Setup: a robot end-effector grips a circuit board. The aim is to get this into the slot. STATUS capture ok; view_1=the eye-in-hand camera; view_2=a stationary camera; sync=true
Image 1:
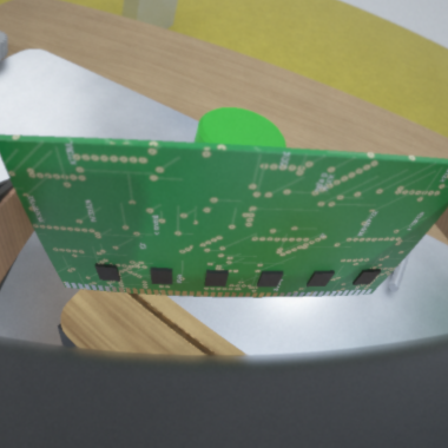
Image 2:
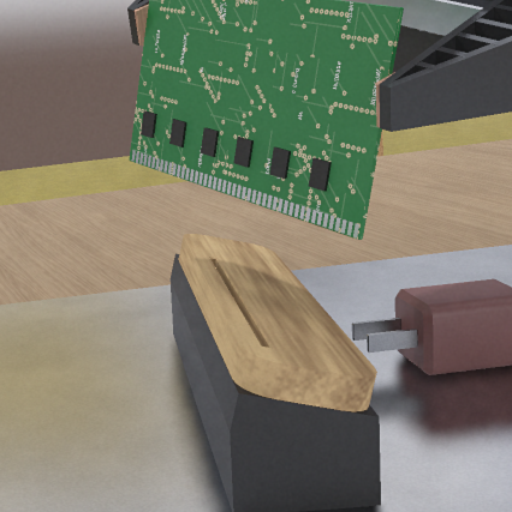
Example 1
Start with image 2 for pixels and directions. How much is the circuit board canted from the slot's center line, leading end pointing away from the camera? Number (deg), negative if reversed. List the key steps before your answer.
If it were straight, the circuit board would be seen about 81° from end-on
It's seen about 78° from end-on
Its tail end leans 81 - 78 = 3° toward the camera, so its leading end points away from the camera
Answer: +3

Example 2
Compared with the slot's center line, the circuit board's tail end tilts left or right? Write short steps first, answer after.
Leading end at [231, 195]
50 mm back along its center line: [256, 26]
If it were straight, that would be at [267, 28]
The difference has a component of 10.7 px left
At about 3.51 px/mm, that's 10.7 / 3.51 = 3.0 mm
Its tail end leans asin(3.0 / 50) = 3° that way, so its leading end points right
Answer: Left

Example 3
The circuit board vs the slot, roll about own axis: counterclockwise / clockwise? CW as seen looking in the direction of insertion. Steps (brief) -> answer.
Across its leading end, its midline runs from [135, 162] to [353, 237]
Matched to the slot, that would run from [210, 165] to [260, 235]
So it's rolled about 37° counterclockwise
Answer: Counterclockwise

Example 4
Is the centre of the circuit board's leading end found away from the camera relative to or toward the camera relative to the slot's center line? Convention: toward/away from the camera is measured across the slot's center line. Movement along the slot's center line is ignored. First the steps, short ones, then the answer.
Leading end at [231, 195], slot at [236, 295]
Gap along the axis ≈ 32.9 mm
Pushed straight in, it lands at [209, 300]
Its miss has a component of 11.3 px toward the camera
Scale that way ≈ 0.83 px/mm
Offset = 11.3 / 0.83 = 13.6 mm
Answer: Toward

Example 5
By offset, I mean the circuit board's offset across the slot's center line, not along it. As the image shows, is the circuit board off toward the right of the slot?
No

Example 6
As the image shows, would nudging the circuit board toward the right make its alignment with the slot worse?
No

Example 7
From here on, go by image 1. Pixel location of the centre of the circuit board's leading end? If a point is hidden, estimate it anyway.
[223, 295]

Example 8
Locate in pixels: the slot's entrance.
[224, 363]

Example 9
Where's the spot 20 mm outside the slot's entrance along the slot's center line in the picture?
[230, 354]

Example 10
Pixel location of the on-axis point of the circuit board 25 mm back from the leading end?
[234, 253]

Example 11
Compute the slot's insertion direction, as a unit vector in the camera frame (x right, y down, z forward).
[-0.08, 0.61, 0.79]

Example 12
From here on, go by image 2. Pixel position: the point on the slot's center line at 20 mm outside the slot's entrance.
[249, 234]

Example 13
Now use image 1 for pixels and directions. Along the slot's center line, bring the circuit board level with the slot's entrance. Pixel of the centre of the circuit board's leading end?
[215, 323]
